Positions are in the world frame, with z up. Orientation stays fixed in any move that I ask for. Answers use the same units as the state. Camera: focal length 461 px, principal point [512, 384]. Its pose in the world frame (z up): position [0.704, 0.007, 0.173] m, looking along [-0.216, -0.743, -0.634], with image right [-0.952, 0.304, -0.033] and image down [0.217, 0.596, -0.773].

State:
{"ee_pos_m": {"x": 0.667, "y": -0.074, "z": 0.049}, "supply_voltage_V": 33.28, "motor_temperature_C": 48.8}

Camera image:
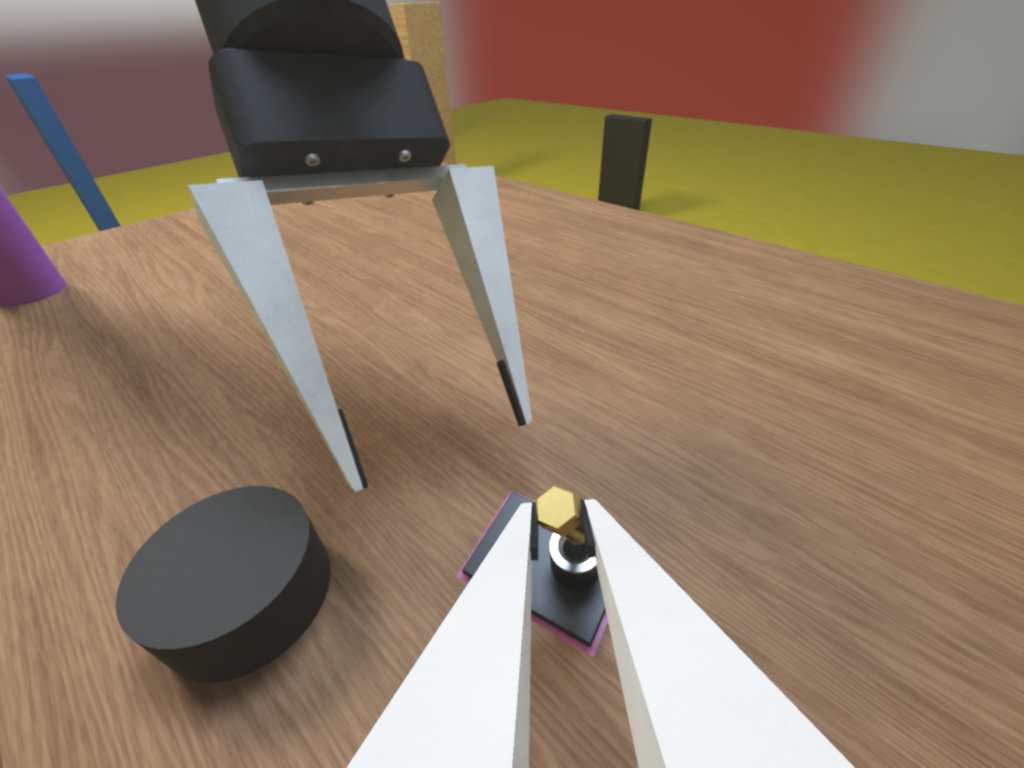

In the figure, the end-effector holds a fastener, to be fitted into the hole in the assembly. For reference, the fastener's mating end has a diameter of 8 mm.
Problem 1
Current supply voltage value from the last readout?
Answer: 33.28 V
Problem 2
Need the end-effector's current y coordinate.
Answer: -0.074 m
